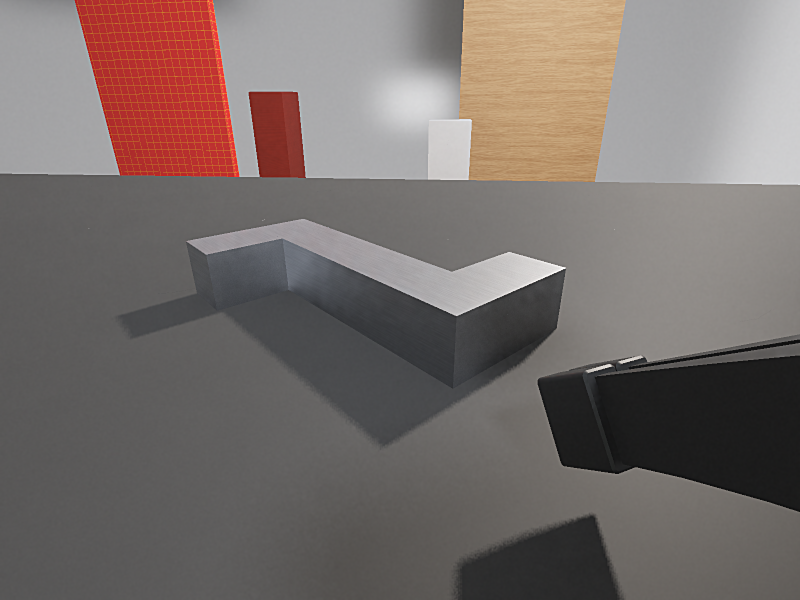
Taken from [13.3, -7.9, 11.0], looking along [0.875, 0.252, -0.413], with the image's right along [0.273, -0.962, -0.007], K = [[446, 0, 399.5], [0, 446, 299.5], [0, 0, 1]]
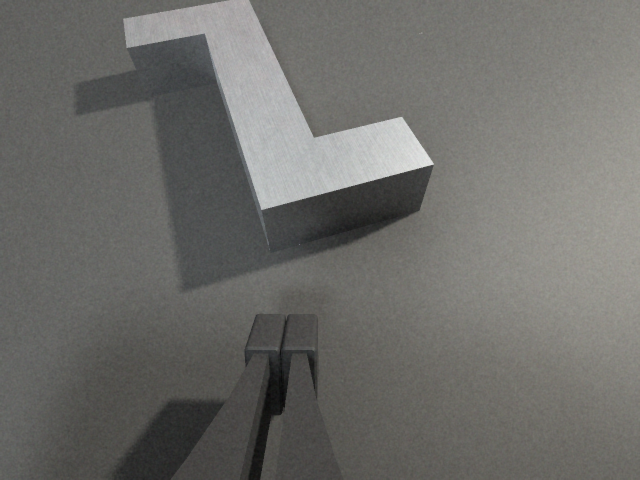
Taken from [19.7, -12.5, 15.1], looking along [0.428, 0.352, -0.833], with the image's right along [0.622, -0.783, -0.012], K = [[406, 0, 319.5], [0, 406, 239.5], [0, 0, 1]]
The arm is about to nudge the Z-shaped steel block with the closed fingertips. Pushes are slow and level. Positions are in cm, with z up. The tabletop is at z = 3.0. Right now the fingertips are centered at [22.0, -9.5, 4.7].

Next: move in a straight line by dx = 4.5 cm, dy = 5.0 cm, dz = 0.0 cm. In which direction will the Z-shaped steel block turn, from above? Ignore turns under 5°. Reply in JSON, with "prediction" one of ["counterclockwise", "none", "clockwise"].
{"prediction": "none"}

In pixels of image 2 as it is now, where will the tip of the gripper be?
[264, 160]

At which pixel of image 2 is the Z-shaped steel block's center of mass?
[257, 105]

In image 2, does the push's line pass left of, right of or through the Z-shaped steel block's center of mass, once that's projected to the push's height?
Through it
